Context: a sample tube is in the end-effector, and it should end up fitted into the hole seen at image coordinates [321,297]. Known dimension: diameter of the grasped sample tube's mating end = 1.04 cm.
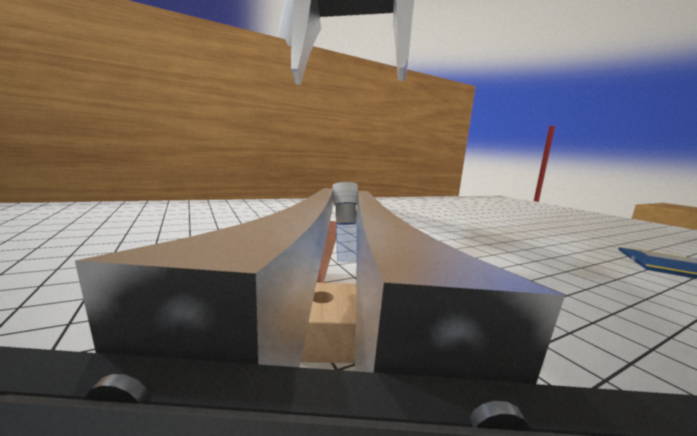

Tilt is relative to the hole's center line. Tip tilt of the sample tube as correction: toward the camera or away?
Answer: As correction, the tip should be tilted 20° away from the camera.
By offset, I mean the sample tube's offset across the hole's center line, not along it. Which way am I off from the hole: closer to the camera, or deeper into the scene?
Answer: Deeper into the scene.
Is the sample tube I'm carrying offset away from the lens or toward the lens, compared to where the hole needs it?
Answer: It's offset away from the lens.
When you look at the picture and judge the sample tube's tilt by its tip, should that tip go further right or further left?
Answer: The tip should go further left.
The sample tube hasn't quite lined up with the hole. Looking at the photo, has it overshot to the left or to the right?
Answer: It has overshot to the right.
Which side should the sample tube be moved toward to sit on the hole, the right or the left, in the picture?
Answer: left
